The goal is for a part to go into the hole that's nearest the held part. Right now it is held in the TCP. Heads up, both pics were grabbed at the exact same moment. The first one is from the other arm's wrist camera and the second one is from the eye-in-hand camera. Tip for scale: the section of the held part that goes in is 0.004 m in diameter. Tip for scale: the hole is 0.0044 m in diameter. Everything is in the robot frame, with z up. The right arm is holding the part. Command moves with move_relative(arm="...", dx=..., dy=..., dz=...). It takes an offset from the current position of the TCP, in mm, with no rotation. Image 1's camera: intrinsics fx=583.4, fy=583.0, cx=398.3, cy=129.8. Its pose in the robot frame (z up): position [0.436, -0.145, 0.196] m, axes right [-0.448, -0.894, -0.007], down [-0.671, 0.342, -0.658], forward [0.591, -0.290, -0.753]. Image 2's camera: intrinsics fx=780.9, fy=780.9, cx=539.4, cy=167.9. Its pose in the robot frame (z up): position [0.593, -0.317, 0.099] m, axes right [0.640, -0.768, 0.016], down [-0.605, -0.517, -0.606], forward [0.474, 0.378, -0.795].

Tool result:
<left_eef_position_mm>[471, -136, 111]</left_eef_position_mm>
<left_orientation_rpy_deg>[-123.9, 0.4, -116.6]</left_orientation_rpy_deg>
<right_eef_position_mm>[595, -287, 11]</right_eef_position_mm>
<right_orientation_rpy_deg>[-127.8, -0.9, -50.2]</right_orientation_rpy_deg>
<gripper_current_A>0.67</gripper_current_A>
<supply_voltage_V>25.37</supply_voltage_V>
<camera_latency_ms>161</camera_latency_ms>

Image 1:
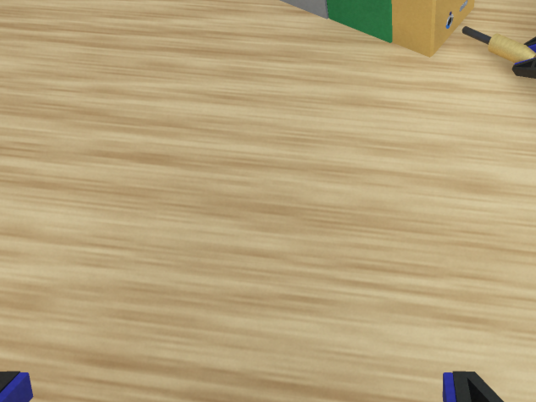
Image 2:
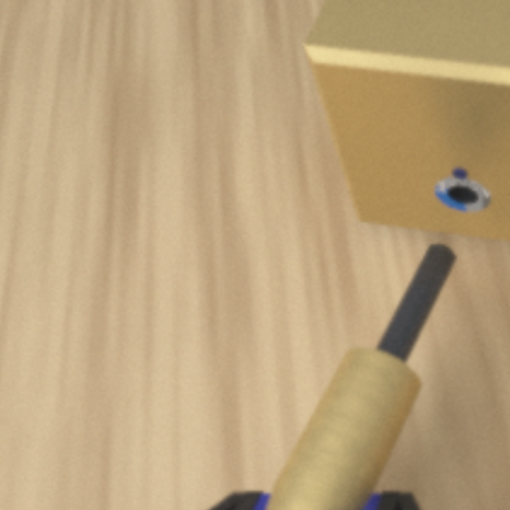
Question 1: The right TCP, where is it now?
[595, -287, 11]

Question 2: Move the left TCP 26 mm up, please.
move_relative(arm="left", dx=0, dy=0, dz=26)

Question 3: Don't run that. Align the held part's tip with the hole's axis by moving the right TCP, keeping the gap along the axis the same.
move_relative(arm="right", dx=0, dy=-1, dz=1)
